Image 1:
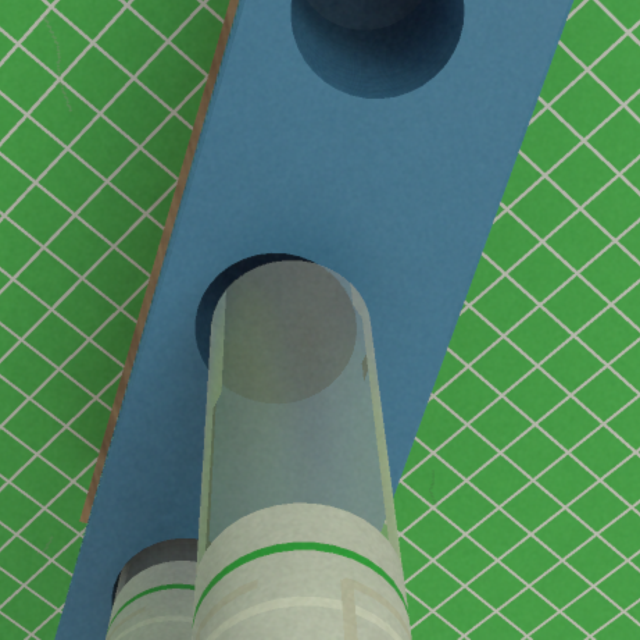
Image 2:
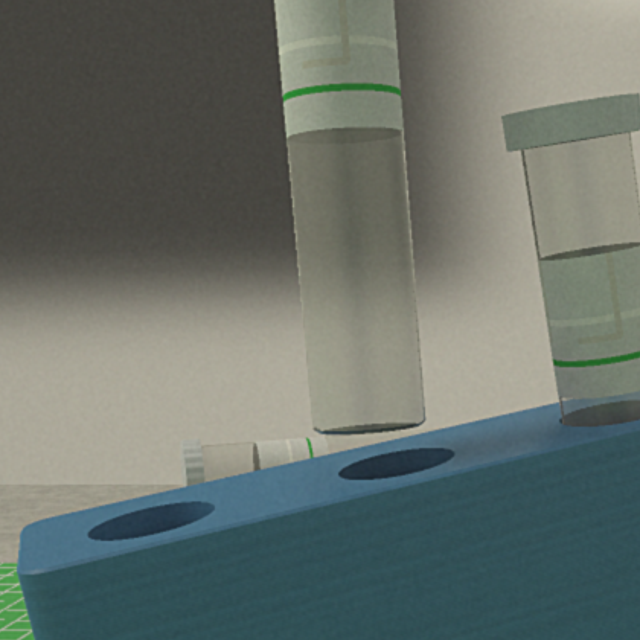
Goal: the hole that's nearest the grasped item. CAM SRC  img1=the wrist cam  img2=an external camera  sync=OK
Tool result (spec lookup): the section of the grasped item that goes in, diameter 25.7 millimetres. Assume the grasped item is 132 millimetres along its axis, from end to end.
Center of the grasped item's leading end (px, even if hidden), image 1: [291, 329]
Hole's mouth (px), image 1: [275, 329]
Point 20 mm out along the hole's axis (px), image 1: [273, 377]
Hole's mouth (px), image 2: [396, 463]
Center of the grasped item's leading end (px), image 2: [369, 428]
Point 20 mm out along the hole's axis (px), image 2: [380, 378]
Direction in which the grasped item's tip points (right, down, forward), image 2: [0.07, 0.99, 0.12]
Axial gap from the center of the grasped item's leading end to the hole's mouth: 9 mm
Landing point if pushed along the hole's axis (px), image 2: [377, 466]
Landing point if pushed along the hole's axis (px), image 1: [291, 309]
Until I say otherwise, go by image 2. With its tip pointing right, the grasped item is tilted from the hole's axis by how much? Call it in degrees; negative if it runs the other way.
-6
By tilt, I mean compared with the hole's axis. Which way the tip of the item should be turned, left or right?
It should be turned to the right.
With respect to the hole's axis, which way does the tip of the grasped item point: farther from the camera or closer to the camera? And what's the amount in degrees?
Closer, 5 degrees
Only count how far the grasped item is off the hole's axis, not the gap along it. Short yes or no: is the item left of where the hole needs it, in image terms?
Yes
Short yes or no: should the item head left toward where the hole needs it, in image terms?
No
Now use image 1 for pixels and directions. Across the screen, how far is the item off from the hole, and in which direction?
2 mm to the right
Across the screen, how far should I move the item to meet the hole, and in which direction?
2 mm to the left
